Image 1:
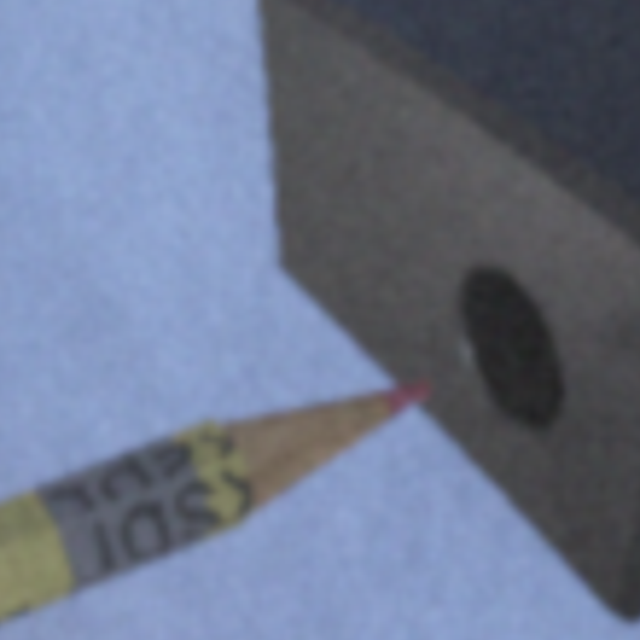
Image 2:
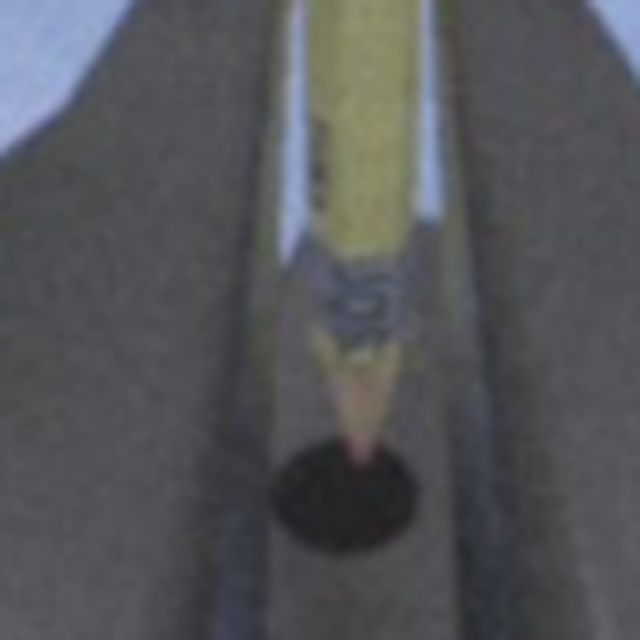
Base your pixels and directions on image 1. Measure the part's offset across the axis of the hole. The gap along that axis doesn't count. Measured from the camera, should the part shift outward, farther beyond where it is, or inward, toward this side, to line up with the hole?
Outward

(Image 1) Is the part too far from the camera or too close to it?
Too close to the camera, by 3.8 mm.

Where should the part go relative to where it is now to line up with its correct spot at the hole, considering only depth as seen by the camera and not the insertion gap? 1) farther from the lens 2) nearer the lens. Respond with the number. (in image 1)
1
